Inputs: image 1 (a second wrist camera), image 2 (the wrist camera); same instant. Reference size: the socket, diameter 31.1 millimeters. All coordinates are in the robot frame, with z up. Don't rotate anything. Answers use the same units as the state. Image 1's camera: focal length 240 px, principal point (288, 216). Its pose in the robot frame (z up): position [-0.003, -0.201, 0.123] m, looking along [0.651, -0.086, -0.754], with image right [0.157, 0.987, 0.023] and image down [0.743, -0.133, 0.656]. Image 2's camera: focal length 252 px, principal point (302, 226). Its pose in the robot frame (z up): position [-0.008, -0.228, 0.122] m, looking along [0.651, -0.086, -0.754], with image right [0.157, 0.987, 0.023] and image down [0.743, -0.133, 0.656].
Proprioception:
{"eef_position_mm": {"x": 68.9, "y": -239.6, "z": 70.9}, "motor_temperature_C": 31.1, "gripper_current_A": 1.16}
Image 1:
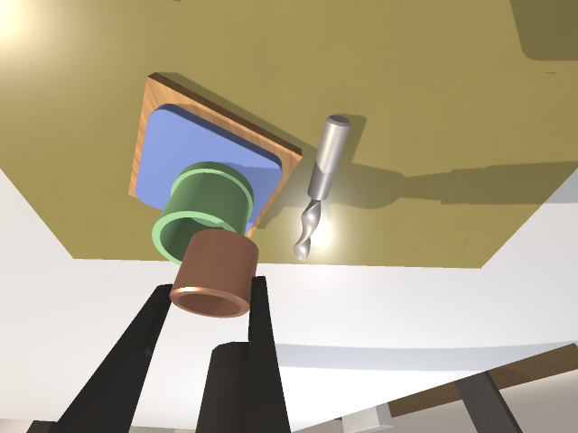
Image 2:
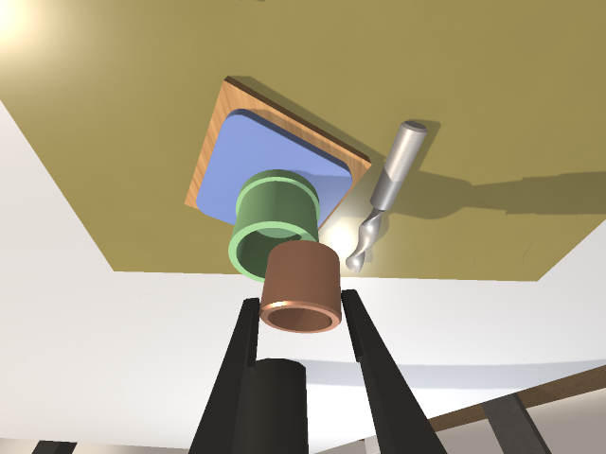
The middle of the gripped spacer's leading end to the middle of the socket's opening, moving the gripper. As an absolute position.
{"x": 66.8, "y": -251.2, "z": 68.2}
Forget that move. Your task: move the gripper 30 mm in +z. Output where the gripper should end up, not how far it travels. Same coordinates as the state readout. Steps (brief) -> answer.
Now at {"x": 68.9, "y": -239.6, "z": 70.9}
Move by {"x": 0.0, "y": 0.0, "z": 30.0}
x: 68.9 + 0.0 = 68.9
y: -239.6 + 0.0 = -239.6
z: 70.9 + 30.0 = 100.9
Answer: {"x": 68.9, "y": -239.6, "z": 100.9}
